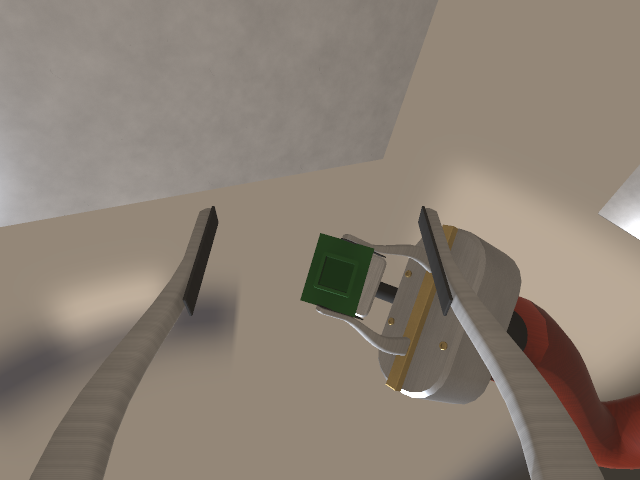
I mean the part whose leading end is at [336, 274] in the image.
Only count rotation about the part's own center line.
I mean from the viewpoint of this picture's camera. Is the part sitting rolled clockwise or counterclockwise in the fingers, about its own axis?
Counterclockwise
